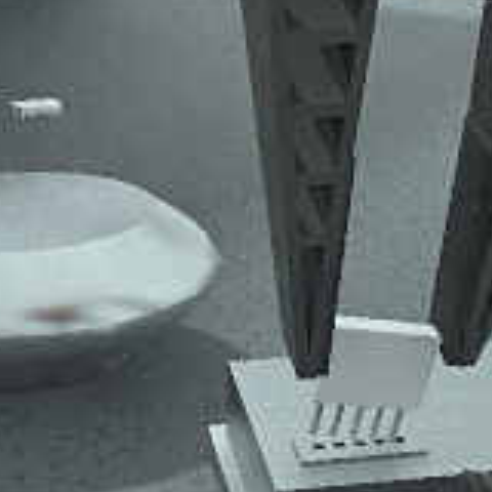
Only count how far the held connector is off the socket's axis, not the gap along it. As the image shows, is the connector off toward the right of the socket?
No
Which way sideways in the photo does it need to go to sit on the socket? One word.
right
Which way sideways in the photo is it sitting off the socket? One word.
left
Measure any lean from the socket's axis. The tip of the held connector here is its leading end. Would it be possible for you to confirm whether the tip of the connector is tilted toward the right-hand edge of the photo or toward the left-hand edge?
It is tilted toward the left-hand edge.
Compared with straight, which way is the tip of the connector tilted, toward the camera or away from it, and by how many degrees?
Toward the camera, 5°
